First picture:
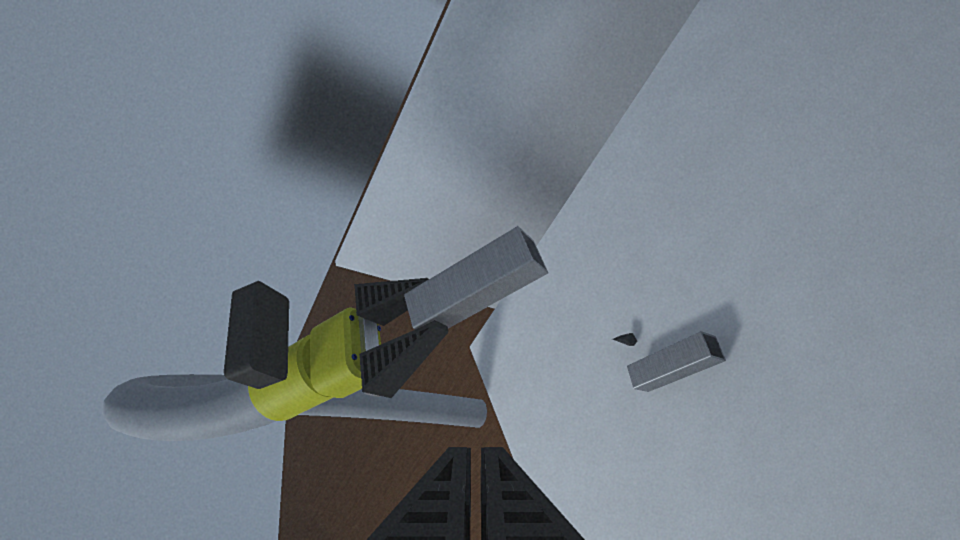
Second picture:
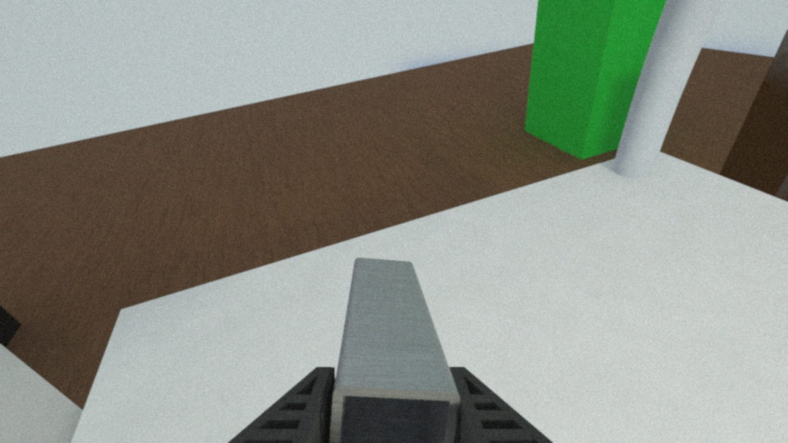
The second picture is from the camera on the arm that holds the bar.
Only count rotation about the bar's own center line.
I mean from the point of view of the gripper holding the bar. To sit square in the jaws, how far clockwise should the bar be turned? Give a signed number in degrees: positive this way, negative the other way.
-6

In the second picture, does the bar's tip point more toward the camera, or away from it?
away

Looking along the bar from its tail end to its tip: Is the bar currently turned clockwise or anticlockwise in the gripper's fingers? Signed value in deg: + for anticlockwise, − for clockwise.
-6
